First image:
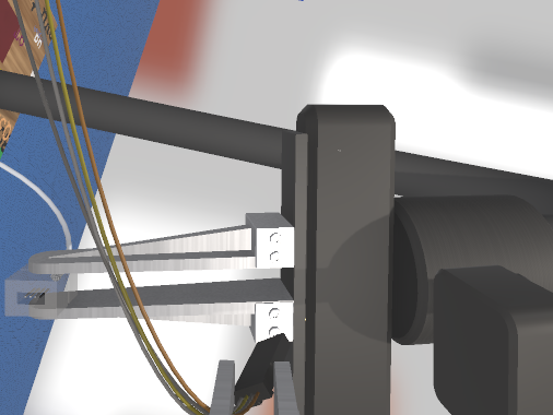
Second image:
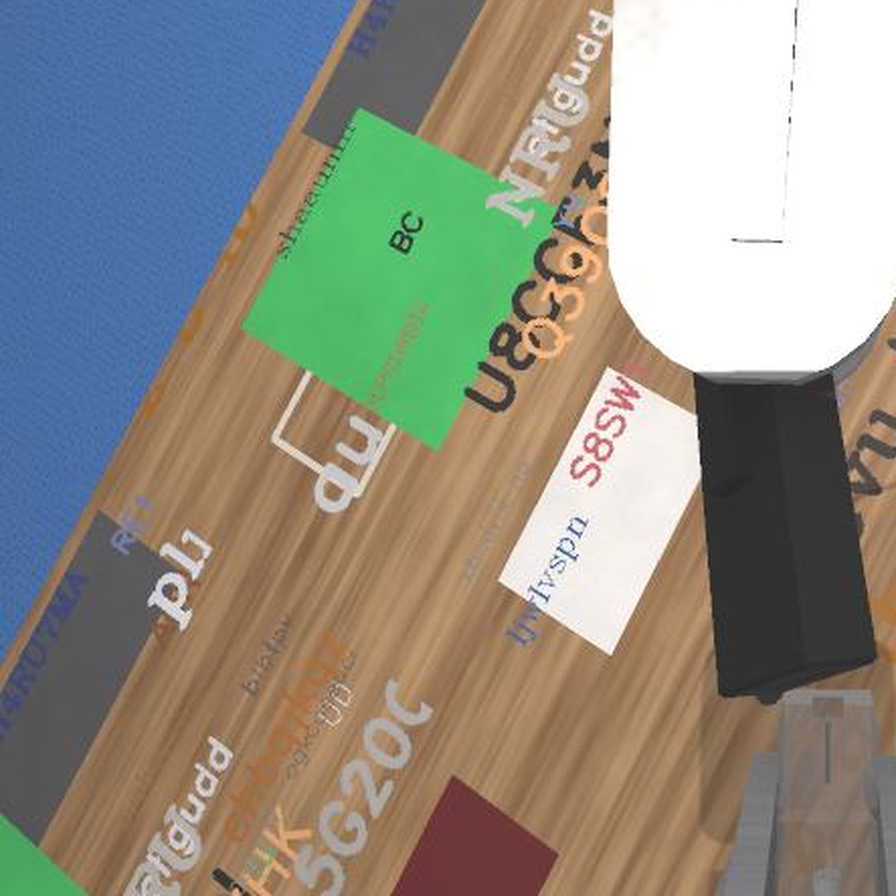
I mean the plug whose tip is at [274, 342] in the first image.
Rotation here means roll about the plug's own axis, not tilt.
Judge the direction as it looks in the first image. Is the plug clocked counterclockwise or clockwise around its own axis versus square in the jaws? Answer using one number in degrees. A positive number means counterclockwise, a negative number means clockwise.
33
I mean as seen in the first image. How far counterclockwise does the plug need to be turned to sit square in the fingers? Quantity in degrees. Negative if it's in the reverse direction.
-33
